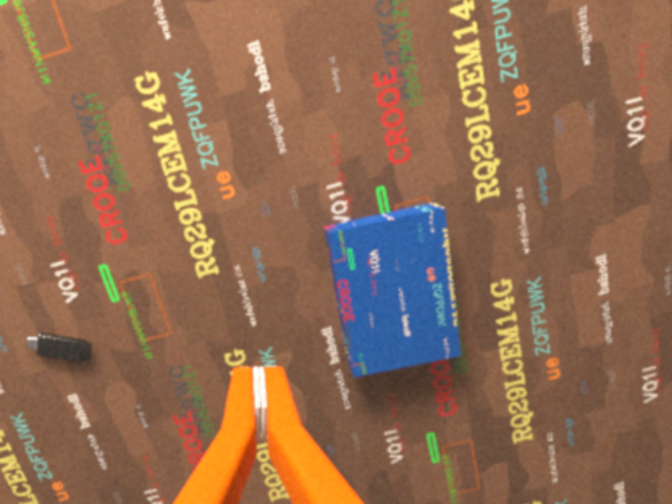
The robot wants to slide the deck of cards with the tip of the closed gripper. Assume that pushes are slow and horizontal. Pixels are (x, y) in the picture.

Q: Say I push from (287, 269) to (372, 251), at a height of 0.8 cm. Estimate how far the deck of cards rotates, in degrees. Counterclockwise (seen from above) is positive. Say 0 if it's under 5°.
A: -26
